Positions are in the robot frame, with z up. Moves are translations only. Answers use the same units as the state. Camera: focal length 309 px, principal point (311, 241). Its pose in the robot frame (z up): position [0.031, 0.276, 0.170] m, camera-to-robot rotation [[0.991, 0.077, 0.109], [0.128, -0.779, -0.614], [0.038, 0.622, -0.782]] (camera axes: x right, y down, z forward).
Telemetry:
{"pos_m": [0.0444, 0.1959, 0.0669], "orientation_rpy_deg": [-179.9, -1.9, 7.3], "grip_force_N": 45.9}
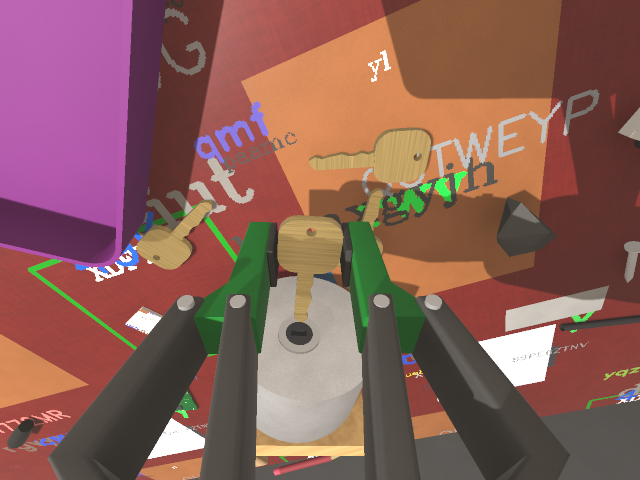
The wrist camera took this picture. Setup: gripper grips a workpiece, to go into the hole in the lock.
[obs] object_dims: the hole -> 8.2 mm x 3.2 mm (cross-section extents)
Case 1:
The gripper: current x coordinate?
0.0444 m
